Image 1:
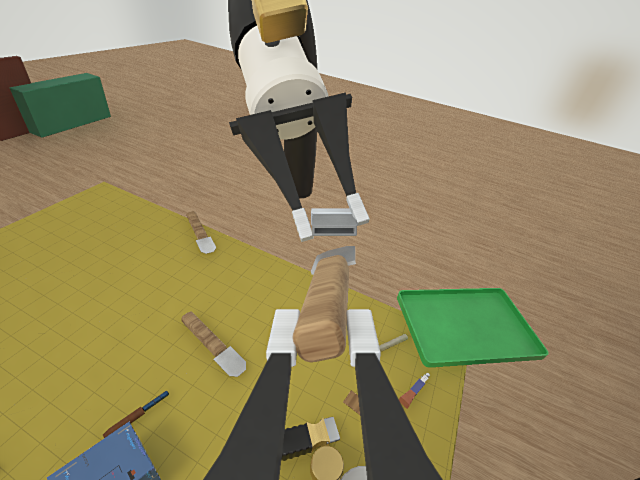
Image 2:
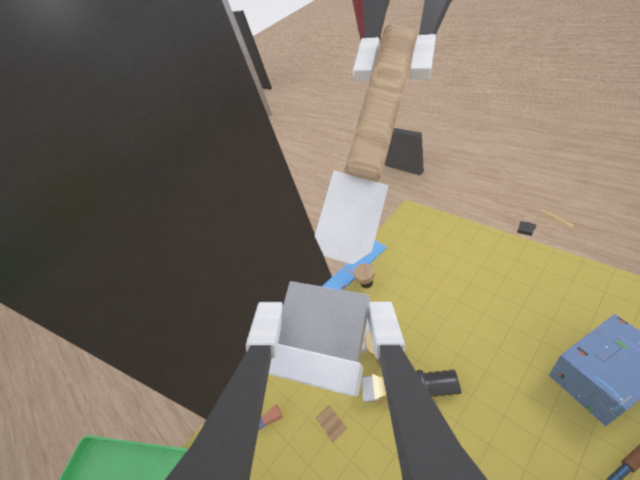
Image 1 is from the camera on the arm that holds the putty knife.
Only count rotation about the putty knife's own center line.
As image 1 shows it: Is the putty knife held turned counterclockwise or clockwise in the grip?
counterclockwise
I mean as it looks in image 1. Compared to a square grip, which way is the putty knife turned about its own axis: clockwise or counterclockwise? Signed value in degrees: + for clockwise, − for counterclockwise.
-16
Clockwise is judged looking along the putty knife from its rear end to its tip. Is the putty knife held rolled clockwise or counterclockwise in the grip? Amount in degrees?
counterclockwise, 16°
